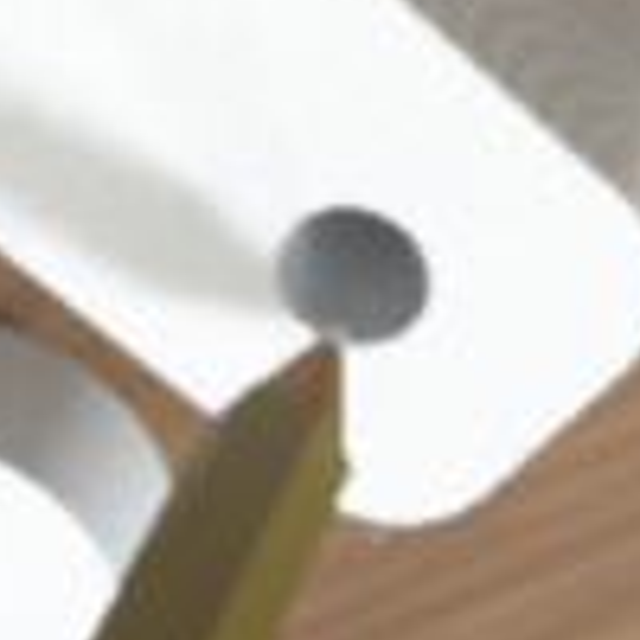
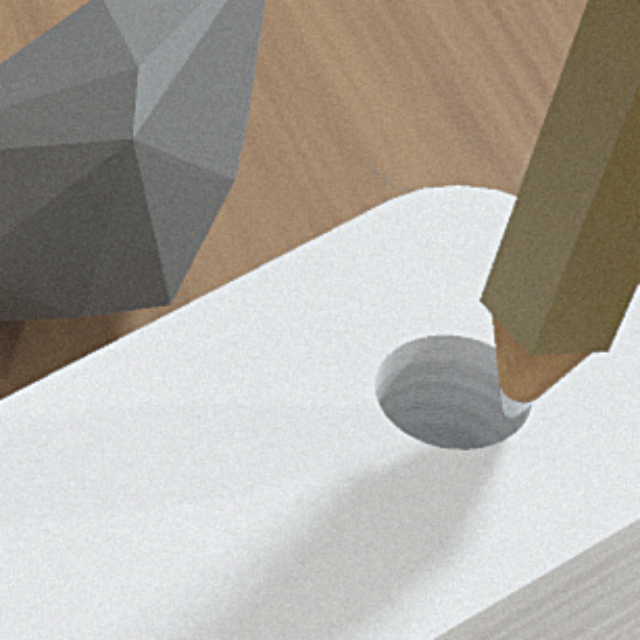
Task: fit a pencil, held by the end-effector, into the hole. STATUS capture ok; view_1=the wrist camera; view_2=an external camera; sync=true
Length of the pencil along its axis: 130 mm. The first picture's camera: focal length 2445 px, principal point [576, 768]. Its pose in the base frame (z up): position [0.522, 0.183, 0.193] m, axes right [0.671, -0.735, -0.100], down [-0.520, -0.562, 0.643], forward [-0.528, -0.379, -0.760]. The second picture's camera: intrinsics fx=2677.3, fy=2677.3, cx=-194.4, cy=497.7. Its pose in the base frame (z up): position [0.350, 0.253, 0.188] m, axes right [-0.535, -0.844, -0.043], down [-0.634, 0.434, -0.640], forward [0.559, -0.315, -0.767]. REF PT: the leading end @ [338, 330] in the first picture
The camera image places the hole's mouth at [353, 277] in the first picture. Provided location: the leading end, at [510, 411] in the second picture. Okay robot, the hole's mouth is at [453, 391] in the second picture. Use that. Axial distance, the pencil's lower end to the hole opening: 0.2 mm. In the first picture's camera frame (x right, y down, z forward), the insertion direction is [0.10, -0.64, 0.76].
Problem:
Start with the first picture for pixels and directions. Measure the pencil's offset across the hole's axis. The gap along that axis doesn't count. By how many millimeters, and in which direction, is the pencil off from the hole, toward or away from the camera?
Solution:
4.4 mm away from the camera

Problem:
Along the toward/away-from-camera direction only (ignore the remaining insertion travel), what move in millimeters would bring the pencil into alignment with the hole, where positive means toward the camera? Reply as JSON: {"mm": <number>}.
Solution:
{"mm": 4.4}

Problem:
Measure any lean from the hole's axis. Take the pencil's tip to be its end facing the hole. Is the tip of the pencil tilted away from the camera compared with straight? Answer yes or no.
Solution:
no

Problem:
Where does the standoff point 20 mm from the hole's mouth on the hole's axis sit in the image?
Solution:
[300, 430]

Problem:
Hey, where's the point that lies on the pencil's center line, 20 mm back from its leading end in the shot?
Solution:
[252, 502]

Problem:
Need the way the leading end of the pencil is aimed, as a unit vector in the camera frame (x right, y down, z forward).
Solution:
[0.22, -0.69, 0.69]

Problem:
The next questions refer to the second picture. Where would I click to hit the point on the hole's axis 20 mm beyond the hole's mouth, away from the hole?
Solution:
[495, 190]

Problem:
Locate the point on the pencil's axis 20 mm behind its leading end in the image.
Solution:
[579, 241]

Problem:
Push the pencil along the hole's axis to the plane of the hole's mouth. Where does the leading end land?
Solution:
[510, 413]

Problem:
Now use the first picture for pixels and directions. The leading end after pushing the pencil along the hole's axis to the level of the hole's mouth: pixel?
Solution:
[339, 329]
